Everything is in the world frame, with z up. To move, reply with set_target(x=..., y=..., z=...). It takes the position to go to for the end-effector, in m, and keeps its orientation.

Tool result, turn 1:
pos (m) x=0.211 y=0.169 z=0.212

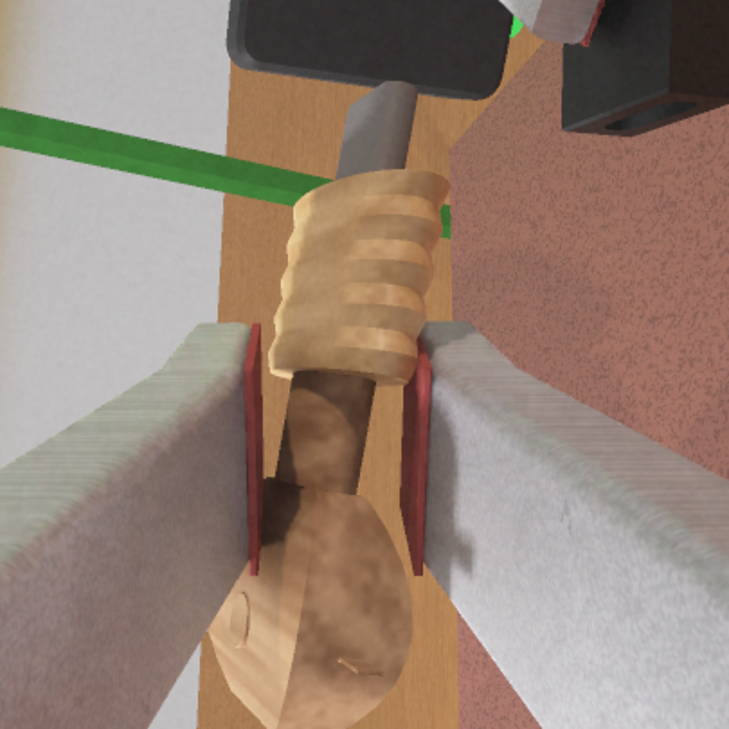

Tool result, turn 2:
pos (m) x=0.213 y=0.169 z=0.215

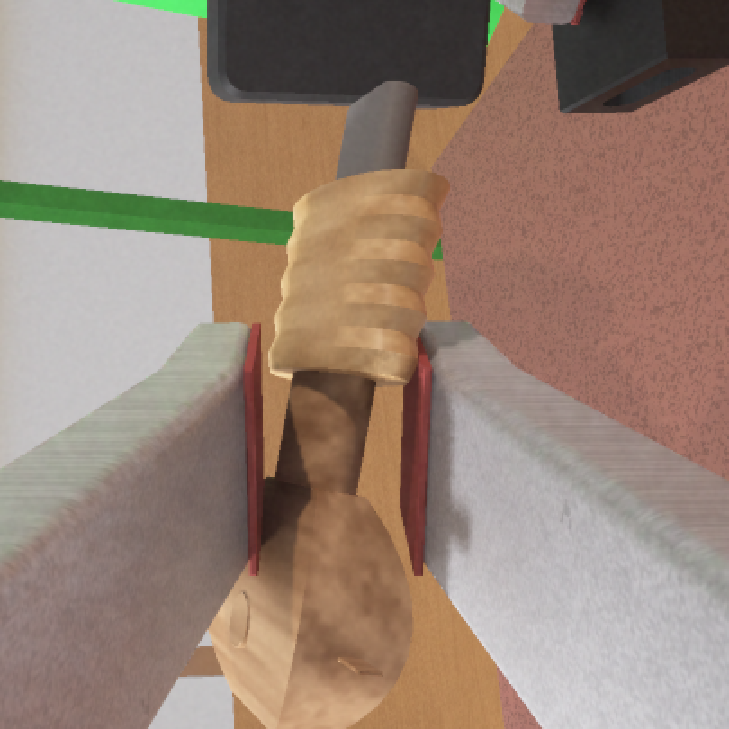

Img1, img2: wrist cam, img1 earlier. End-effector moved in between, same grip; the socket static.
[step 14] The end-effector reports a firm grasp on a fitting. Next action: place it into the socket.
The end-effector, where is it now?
x=0.213 y=0.169 z=0.215
